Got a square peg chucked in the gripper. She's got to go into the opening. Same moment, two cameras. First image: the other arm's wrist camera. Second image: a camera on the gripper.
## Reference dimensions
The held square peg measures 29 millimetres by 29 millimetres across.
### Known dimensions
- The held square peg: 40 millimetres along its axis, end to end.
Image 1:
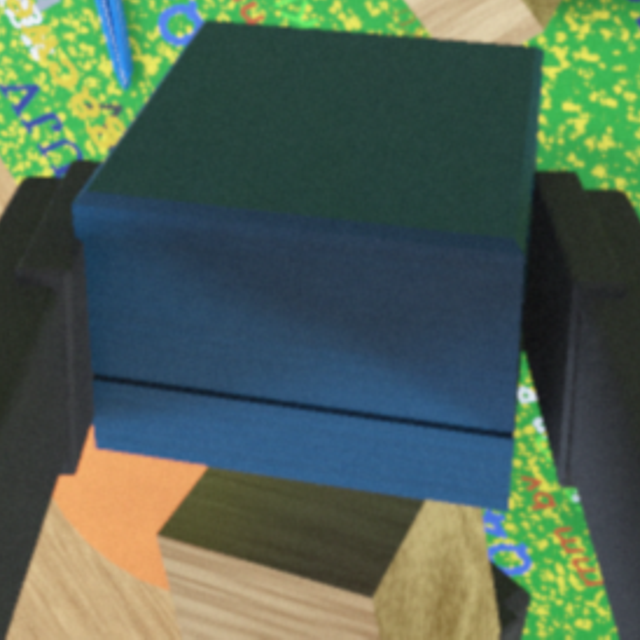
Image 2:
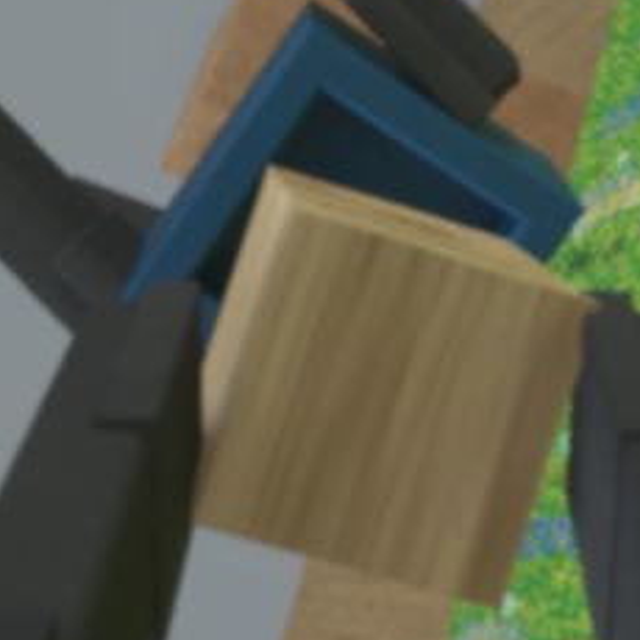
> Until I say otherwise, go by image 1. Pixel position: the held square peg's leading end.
(316, 476)

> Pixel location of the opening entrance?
(335, 347)

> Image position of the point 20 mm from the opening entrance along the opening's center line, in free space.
(336, 480)

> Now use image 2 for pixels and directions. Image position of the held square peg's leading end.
(349, 322)

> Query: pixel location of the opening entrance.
(355, 255)

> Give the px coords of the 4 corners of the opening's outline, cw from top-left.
(324, 92), (521, 223), (386, 413), (188, 287)

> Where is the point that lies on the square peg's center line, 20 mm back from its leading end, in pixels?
(371, 361)

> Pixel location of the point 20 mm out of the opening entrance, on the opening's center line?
(361, 305)

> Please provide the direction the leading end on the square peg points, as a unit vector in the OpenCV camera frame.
[-0.14, -0.02, 0.99]

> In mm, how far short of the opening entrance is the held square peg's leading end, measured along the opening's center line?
19.9 mm

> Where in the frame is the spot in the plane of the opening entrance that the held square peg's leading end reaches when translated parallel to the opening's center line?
(344, 270)

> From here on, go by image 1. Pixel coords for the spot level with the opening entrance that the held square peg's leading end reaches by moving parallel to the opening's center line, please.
(315, 344)

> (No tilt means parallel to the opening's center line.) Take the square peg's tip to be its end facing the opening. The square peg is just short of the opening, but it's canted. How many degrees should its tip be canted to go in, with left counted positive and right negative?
-9°

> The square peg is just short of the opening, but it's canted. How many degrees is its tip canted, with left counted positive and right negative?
+9°

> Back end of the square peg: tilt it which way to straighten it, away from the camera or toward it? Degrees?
Away from the camera, 2°

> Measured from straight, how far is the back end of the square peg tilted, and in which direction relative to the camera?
2°, toward the camera

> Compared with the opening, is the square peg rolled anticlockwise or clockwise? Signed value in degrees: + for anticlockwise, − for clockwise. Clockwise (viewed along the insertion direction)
16

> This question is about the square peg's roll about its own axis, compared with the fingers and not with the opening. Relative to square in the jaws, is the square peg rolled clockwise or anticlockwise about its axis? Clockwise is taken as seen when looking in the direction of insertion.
Clockwise

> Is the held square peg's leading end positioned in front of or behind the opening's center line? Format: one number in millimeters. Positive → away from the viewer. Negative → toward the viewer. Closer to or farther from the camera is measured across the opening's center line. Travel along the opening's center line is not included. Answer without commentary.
0.5

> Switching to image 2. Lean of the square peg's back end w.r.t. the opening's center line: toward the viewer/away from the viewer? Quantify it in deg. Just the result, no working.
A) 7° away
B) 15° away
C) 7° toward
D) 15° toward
C

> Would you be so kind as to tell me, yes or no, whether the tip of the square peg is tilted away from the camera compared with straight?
Yes

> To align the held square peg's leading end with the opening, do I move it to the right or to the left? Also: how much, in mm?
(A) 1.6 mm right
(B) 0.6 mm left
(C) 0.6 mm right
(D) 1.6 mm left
A

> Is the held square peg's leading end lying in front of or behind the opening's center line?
Behind

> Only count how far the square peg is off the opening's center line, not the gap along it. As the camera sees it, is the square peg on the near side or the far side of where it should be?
the far side
